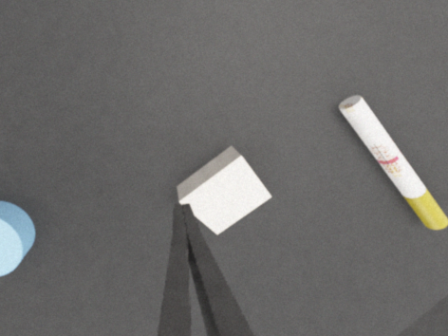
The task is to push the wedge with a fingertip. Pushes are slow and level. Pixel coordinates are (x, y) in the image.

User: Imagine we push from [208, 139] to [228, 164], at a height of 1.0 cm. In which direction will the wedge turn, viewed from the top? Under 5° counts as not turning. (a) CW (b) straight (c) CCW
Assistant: a
